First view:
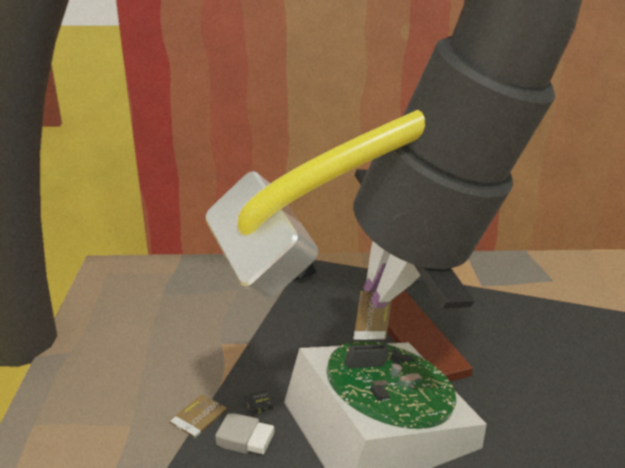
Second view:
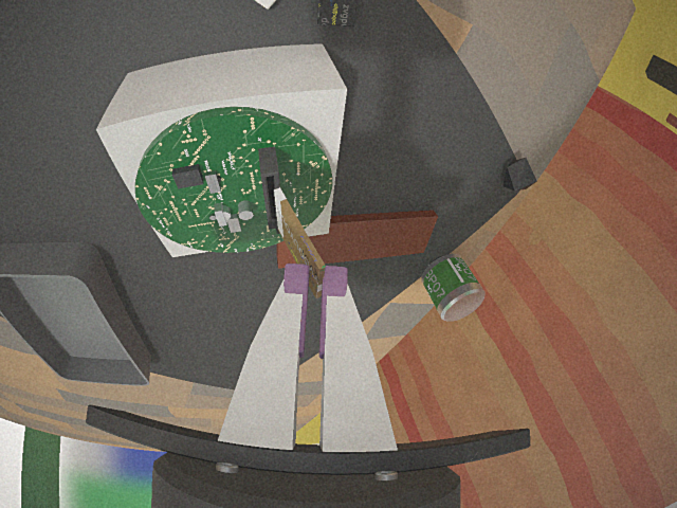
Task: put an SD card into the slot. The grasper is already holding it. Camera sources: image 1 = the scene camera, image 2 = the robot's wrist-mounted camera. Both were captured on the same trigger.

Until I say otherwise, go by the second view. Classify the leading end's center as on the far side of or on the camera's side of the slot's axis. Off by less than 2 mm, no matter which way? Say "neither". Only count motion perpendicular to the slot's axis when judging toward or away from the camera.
neither
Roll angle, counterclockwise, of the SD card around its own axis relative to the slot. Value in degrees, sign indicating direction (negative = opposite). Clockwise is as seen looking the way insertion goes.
0
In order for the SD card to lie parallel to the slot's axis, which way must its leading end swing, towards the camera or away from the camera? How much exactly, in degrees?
2 degrees away
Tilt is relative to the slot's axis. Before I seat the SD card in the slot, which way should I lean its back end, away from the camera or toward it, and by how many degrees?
Toward the camera, by 2 degrees.
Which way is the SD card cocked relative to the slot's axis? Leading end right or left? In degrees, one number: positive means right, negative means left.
-16
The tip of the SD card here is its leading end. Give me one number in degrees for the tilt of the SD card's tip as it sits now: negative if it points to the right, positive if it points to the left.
+16°
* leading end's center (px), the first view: [370, 338]
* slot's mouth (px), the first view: [369, 347]
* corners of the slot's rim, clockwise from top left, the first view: [353, 347], [384, 345], [386, 347], [355, 349]
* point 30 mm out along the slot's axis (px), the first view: [382, 308]
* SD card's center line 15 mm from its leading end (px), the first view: [373, 316]
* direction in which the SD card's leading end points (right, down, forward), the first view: [-0.13, 0.98, 0.12]
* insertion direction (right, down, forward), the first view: [-0.24, 0.90, 0.36]
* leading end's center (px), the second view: [278, 210]
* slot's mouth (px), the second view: [272, 200]
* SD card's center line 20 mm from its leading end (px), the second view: [303, 254]
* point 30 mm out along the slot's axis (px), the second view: [283, 272]
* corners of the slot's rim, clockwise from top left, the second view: [266, 177], [274, 176], [278, 219], [272, 220]
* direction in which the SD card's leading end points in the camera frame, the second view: [-0.49, -0.77, 0.40]
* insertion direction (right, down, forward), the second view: [-0.23, -0.83, 0.50]
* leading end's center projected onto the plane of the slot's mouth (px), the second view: [277, 198]
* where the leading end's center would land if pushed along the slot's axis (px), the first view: [367, 346]
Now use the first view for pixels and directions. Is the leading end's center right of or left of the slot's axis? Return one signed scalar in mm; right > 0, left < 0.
-1.6
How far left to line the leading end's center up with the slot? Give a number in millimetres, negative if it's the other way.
-1.6
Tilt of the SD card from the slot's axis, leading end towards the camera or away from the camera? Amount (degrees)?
14 degrees towards
